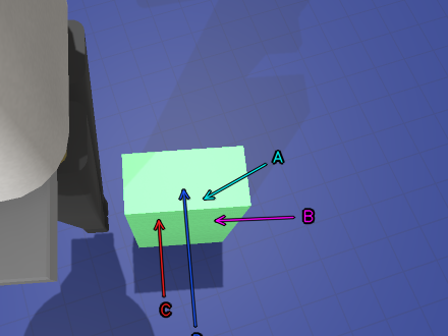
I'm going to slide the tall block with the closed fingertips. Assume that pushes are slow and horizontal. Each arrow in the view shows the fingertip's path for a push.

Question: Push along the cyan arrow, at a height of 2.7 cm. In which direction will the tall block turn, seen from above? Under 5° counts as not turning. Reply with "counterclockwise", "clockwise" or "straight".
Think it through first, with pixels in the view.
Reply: The push goes from (265, 164) to (204, 198).
In the view, it goes mostly left.
The center of mass is at (181, 206). Projected to the push's height, it's at (180, 212).
The push's line passes through the center of mass.
Pushing left, through the center of mass, slides it with almost no turn.
Answer: straight
